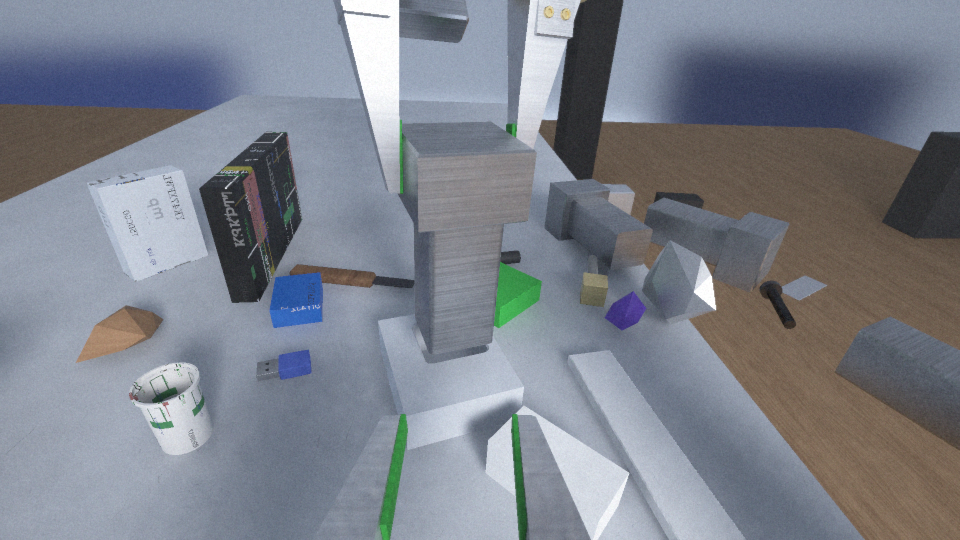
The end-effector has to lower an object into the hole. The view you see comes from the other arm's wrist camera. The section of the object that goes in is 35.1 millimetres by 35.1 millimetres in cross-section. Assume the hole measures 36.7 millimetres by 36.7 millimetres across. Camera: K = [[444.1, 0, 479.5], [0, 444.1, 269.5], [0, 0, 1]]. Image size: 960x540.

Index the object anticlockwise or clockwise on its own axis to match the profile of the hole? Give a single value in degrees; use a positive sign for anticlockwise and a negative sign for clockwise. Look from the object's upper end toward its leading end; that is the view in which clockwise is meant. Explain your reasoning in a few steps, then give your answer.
Across its leading end, its midline runs from (421, 334) to (482, 323)
Matched to the hole, that would run from (421, 334) to (482, 323)
So it's rolled about 0°
Answer: 0
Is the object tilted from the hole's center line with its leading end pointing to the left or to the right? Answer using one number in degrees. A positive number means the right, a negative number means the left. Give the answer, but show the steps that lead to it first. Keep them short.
Leading end at (452, 328)
50 mm back along its center line: (455, 248)
If it were straight, that would be at (454, 248)
The difference has a component of 1.8 px to the right
At about 2.03 px/mm, that's 1.8 / 2.03 = 0.9 mm
Its upper end leans asin(0.9 / 50) = 1° that way, so its leading end points to the left
Answer: -1
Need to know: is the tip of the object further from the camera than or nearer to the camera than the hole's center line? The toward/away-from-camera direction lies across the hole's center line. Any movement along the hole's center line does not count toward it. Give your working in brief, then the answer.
Leading end at (452, 328), hole at (449, 336)
Gap along the axis ≈ 15.9 mm
Pushed straight in, it lands at (452, 350)
Its miss has a component of 14.0 px nearer to the camera
Scale that way ≈ 1.12 px/mm
Offset = 14.0 / 1.12 = 12.5 mm
Answer: Nearer
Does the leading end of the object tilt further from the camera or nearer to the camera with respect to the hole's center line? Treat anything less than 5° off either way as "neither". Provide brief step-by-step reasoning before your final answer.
If it were straight, the object would be seen about 52° from end-on
It's seen about 51° from end-on
Its upper end leans 52 - 51 = 1° nearer to the camera, so its leading end points further from the camera
Answer: neither
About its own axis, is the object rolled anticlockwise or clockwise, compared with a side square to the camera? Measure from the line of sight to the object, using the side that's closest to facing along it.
Anticlockwise
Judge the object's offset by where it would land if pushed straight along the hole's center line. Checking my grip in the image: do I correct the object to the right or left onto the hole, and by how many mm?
Left, 1.9 mm
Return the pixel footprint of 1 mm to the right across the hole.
1.7
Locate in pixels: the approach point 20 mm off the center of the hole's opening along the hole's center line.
(449, 309)
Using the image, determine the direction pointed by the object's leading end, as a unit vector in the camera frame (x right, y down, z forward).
[-0.06, 0.85, 0.52]
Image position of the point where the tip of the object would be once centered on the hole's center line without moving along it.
(449, 315)
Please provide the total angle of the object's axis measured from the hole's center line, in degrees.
1°
